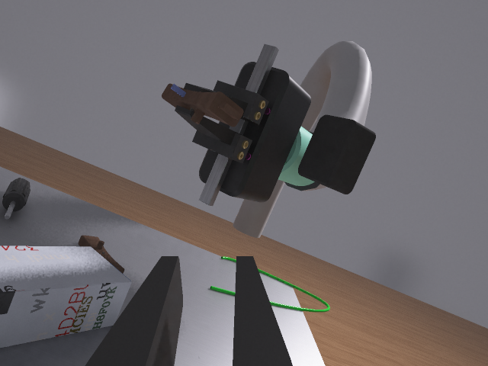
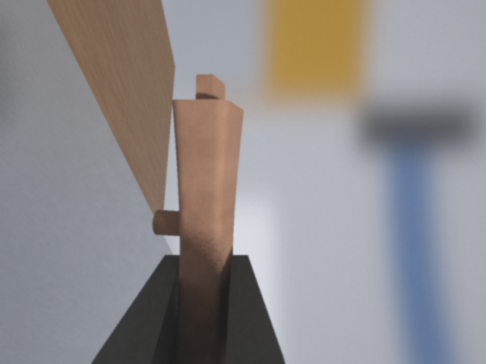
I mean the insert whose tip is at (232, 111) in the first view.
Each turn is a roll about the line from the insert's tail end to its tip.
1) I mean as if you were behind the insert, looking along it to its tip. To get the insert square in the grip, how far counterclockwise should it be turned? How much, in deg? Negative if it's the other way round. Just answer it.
-10
